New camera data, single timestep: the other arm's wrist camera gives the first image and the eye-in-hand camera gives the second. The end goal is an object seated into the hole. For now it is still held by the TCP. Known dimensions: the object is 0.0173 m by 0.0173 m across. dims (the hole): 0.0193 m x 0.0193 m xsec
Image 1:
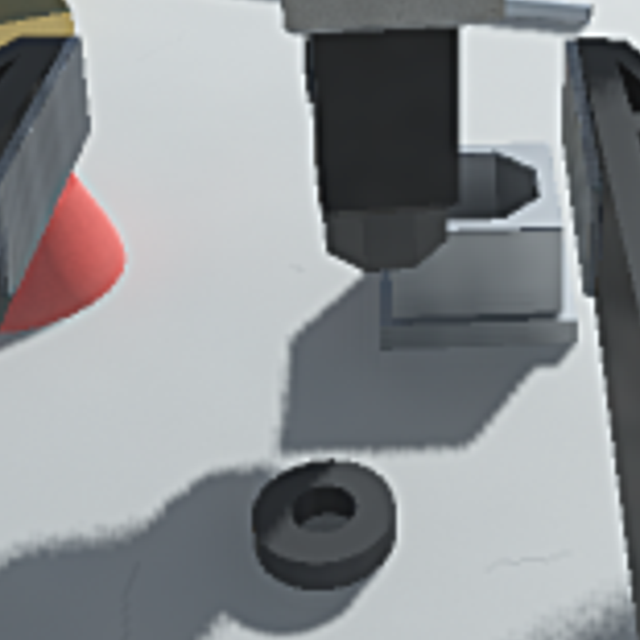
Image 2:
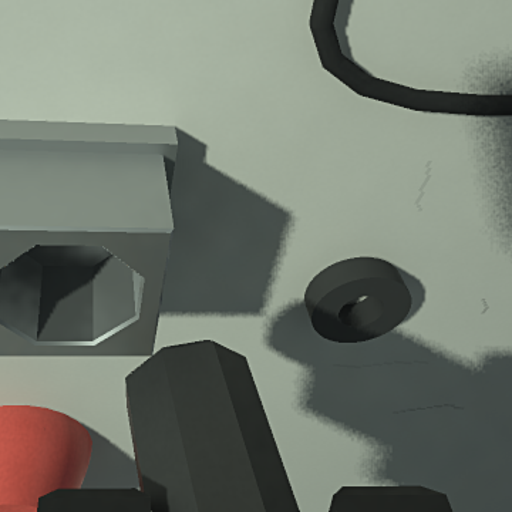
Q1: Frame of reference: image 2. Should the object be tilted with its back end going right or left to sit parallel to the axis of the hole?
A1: Left
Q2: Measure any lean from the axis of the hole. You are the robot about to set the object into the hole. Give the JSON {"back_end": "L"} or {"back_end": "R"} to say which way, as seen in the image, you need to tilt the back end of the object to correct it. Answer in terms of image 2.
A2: {"back_end": "L"}
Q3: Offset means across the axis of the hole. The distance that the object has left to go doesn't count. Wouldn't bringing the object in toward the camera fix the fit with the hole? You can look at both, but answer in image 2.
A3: Yes
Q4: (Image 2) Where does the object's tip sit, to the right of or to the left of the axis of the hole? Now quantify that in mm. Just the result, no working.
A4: Right, 16 mm
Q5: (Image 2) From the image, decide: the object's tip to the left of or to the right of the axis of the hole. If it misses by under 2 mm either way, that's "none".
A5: Right
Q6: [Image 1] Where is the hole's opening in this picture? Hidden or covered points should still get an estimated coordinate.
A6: (473, 185)
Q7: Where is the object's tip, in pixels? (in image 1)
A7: (385, 235)
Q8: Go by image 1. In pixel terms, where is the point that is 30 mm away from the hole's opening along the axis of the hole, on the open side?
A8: (471, 9)
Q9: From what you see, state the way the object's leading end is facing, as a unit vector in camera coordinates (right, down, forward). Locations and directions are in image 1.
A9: [0.00, 0.85, 0.53]
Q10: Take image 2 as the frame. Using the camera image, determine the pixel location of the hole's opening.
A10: (66, 298)
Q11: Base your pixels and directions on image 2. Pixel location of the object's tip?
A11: (184, 375)
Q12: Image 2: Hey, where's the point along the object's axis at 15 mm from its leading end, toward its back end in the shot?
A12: (212, 486)
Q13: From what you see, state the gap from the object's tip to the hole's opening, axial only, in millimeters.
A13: 3 mm
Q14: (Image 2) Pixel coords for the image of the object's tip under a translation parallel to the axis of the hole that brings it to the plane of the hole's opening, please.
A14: (181, 359)
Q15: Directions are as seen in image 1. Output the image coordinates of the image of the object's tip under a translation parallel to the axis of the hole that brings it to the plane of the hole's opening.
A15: (386, 250)
